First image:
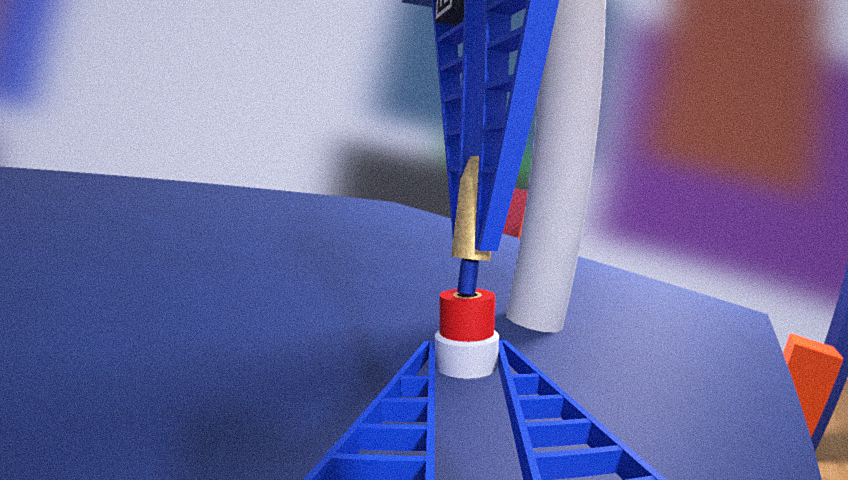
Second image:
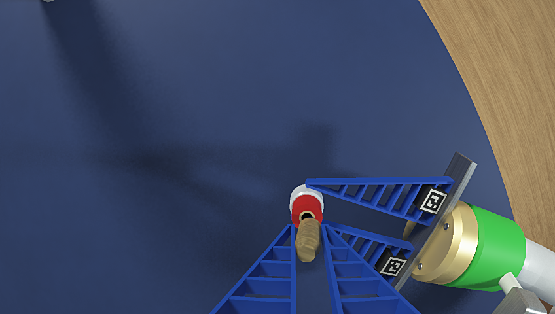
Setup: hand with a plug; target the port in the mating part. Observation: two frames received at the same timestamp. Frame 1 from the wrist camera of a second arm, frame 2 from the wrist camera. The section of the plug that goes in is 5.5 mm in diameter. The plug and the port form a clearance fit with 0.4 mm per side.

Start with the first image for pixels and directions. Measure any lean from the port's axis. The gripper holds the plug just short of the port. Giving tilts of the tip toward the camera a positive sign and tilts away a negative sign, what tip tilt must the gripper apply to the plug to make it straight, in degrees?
-8°

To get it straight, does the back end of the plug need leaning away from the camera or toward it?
Toward the camera

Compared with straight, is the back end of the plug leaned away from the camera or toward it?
Away from the camera

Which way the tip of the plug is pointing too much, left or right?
It points too much to the left.

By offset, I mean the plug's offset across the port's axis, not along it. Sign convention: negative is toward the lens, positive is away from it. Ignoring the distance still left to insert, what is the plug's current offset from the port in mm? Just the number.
-2.6

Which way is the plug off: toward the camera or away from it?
Toward the camera, 2.6 mm.
